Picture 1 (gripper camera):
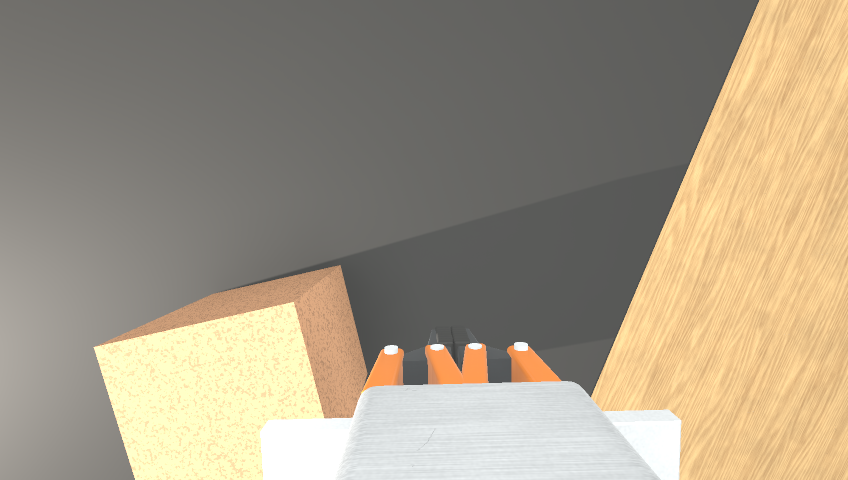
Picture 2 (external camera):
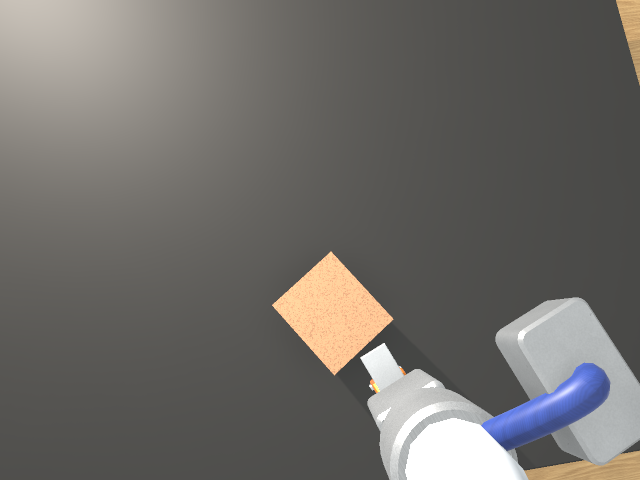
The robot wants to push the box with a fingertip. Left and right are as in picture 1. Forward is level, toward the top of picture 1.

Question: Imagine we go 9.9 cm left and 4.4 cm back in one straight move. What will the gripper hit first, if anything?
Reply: The box
